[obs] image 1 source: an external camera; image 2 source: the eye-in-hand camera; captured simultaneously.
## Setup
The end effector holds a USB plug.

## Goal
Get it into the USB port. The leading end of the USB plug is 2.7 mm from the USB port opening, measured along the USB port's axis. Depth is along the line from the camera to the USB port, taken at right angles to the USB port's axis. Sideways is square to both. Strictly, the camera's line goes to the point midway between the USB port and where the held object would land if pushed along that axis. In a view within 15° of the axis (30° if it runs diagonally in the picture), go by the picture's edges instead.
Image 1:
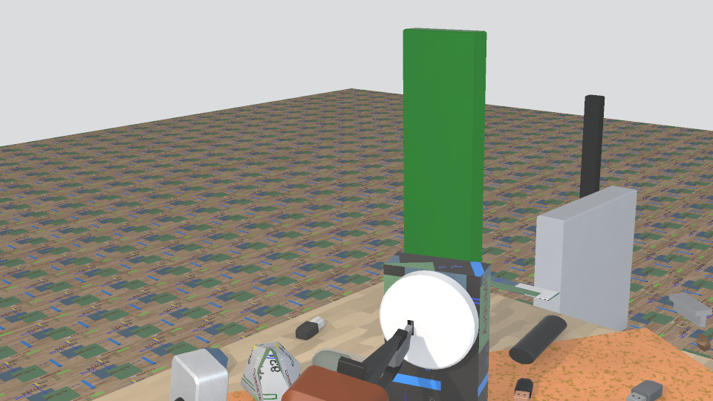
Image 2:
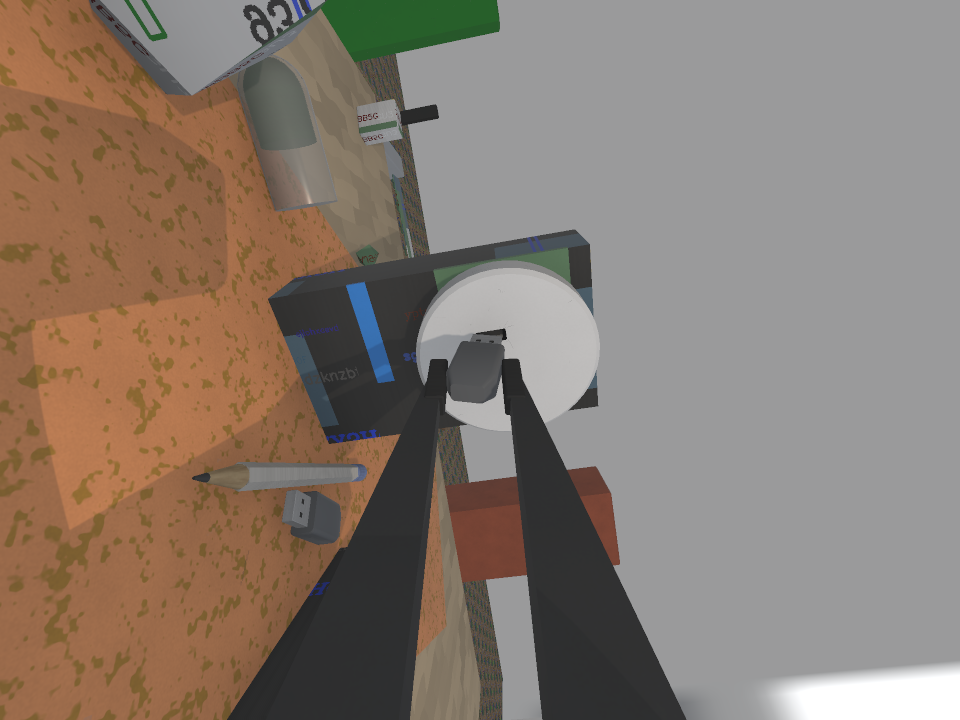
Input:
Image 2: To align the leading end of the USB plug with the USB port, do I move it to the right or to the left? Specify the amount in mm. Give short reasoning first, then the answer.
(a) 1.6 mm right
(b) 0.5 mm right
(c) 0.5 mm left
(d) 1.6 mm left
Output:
Leading end at x=487, y=339, USB port at x=491, y=336
Gap along the axis ≈ 2.7 mm
Pushed straight in, it lands at x=487, y=336
Its miss has a component of 3.9 px to the left
Scale that way ≈ 2.41 px/mm
Offset = 3.9 / 2.41 = 1.6 mm
Answer: a
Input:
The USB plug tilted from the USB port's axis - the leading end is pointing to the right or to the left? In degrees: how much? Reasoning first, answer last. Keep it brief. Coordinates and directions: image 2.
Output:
Leading end at x=487, y=339
30 mm back along its center line: x=473, y=378
If it were straight, that would be at x=488, y=376
The difference has a component of 15.5 px to the left
At about 2.87 px/mm, that's 15.5 / 2.87 = 5.4 mm
Its rear end leans asin(5.4 / 30) = 10° that way, so its leading end points to the right
Answer: right, 10°
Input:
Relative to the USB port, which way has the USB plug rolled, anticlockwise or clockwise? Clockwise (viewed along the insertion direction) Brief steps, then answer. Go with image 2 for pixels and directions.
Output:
Across its leading end, its midline runs from x=472, y=338 to x=501, y=340
Matched to the USB port, that would run from x=473, y=340 to x=501, y=338
So it's rolled about 10° clockwise
Answer: clockwise
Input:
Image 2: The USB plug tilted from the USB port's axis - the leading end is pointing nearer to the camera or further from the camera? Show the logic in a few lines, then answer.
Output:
Leading end at x=487, y=339
30 mm back along its center line: x=473, y=378
If it were straight, that would be at x=488, y=376
The difference has a component of 2.2 px further from the camera
At about 2.49 px/mm, that's 2.2 / 2.49 = 0.9 mm
Its rear end leans asin(0.9 / 30) = 2° that way, so its leading end points nearer to the camera
Answer: nearer
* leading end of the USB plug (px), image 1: x=409, y=330
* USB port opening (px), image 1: x=410, y=327
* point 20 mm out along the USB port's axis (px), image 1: x=401, y=337
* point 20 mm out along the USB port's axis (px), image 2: x=492, y=358
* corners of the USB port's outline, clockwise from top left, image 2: x=474, y=333, x=505, y=328, x=507, y=339, x=477, y=344
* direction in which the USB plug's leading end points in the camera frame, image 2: [0.18, -0.49, 0.85]
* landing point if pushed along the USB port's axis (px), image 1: x=410, y=329
